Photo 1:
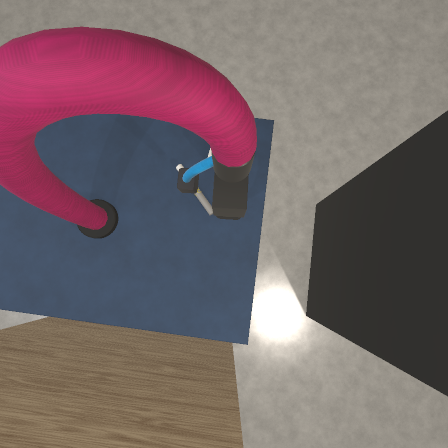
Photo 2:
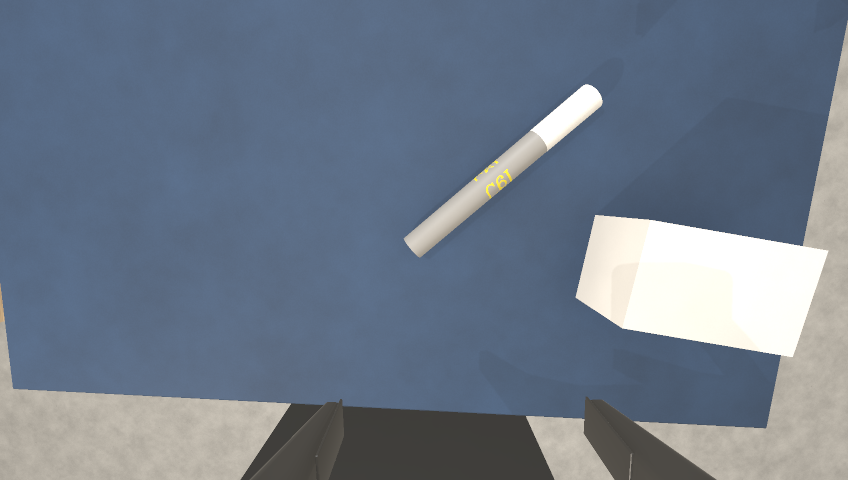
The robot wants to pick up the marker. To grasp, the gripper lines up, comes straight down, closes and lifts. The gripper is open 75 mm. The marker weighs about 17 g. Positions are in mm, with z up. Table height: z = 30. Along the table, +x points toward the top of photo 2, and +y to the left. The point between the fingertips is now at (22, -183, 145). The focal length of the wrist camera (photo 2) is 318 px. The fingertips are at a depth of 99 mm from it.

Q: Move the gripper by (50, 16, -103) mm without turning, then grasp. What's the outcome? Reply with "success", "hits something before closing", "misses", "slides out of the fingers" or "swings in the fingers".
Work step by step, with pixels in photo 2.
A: Open fingertips: (359, 229) and (481, 227)
Their height above the table: 12 mm
Way in: clear.
The fingers overlap it by 4 mm from their tips.
They meet a corner or a slope.
That's too steep for friction to hold.
Answer: slides out of the fingers

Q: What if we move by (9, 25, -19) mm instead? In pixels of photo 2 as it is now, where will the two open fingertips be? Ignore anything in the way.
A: (288, 360) and (491, 357)

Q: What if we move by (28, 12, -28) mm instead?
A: (330, 302) and (523, 300)

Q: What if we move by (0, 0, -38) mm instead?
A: (366, 358) and (541, 355)
